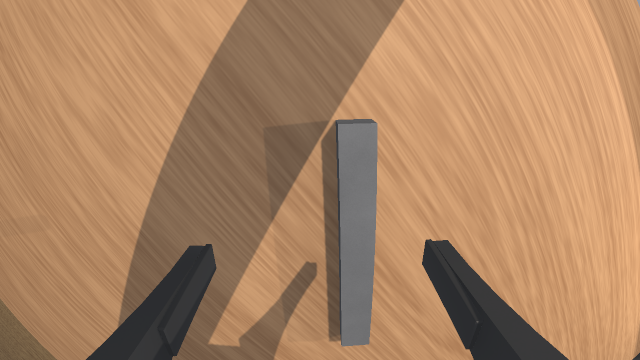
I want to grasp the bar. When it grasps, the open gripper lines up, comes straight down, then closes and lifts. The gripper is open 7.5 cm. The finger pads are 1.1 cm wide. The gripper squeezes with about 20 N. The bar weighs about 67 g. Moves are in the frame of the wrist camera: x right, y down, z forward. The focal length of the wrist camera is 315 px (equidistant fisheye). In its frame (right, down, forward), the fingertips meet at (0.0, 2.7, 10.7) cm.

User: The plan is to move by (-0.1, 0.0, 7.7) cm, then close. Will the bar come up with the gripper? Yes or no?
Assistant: No

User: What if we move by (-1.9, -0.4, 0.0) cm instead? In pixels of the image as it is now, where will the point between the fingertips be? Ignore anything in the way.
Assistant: (263, 246)

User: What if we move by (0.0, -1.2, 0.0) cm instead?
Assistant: (319, 223)

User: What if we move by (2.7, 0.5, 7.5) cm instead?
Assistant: (365, 234)

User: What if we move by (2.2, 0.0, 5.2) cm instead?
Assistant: (361, 231)

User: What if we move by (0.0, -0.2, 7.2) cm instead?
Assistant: (319, 223)

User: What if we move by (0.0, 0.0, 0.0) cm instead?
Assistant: (319, 256)

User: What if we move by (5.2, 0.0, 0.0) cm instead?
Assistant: (459, 251)

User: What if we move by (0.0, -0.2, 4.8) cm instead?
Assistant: (319, 230)
